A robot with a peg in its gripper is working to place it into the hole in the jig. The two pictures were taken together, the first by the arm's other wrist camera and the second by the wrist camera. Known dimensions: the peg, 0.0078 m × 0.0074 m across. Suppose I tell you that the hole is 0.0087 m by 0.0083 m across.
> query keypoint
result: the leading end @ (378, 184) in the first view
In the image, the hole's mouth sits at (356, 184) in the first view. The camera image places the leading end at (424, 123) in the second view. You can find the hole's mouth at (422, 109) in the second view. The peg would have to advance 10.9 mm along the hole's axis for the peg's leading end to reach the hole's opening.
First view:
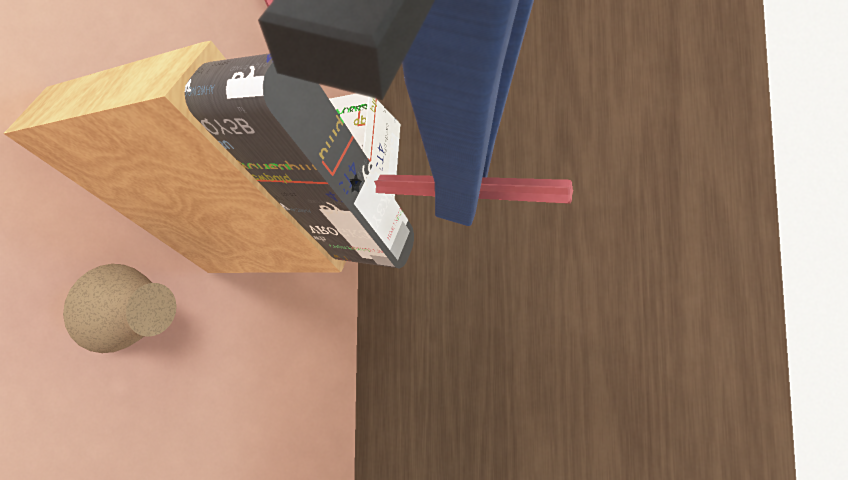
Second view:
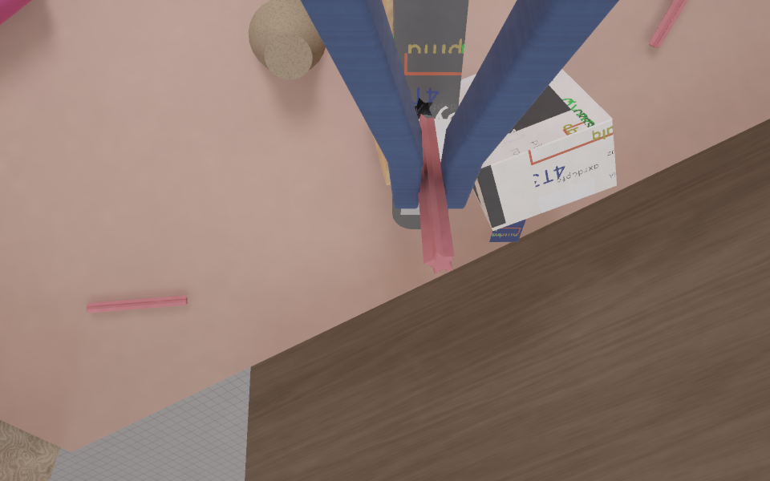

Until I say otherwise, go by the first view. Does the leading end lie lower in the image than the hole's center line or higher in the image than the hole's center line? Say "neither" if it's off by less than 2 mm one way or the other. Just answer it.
neither
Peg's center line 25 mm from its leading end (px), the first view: (434, 187)
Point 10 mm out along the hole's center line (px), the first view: (376, 184)
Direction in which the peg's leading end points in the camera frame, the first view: [-0.88, -0.09, 0.47]
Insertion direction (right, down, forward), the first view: [-0.88, -0.09, 0.47]
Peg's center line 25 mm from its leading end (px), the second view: (428, 160)
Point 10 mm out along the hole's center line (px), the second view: (423, 122)
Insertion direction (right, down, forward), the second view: [0.00, -0.65, 0.76]
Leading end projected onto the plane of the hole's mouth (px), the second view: (422, 109)
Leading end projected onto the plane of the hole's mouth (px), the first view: (356, 183)
